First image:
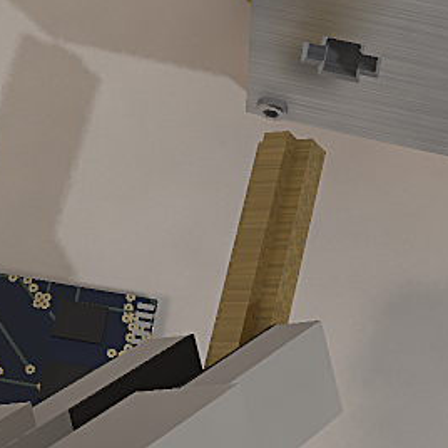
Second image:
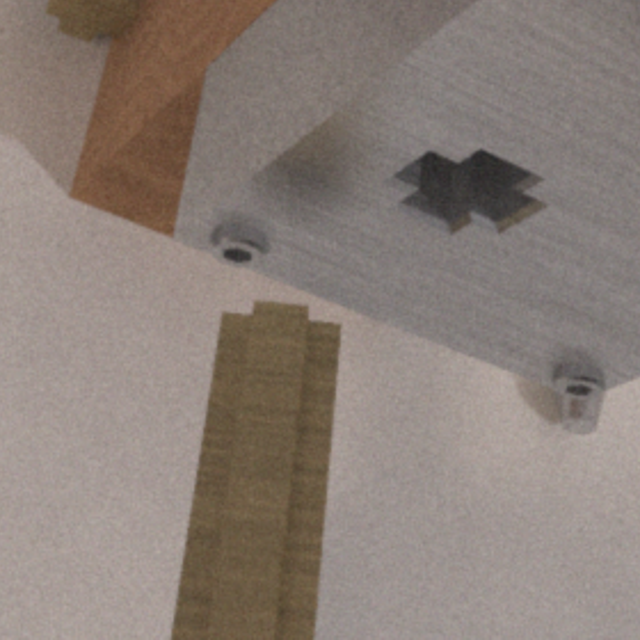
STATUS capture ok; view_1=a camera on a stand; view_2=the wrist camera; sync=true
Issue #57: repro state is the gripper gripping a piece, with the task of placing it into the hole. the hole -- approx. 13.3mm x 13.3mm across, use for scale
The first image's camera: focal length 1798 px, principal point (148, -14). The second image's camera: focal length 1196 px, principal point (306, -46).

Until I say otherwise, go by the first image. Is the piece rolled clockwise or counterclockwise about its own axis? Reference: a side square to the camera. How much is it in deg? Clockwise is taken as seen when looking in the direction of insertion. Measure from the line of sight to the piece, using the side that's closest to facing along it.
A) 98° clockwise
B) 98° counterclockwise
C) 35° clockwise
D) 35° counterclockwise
D
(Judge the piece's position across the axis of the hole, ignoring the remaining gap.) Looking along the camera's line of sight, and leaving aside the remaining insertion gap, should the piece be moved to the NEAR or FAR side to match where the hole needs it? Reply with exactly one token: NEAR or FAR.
NEAR
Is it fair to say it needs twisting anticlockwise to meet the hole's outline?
No
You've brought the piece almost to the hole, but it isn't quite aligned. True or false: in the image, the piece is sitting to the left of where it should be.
True
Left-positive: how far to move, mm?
-5.3 mm
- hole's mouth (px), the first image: (340, 60)
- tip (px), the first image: (292, 147)
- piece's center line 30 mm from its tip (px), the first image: (259, 287)
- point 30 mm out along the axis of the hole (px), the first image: (308, 203)
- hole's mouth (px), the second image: (465, 194)
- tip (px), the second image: (281, 329)
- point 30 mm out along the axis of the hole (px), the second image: (458, 512)
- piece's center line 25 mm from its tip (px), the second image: (250, 591)
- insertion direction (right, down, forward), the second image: [0.11, -0.74, 0.66]
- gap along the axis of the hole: 8.9 mm
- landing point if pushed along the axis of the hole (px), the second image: (291, 252)
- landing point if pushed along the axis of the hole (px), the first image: (301, 107)
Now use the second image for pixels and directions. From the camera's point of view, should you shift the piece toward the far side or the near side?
The near side
